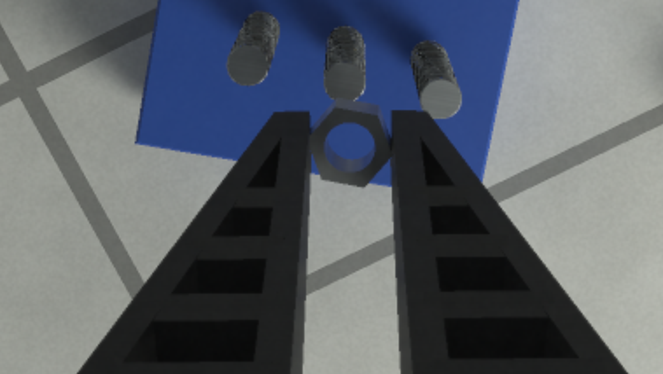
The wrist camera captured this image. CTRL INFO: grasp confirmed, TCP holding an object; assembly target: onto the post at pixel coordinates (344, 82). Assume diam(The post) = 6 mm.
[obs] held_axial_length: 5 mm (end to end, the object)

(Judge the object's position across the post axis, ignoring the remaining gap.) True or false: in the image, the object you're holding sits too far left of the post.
False

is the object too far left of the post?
no

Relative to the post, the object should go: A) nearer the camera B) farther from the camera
A
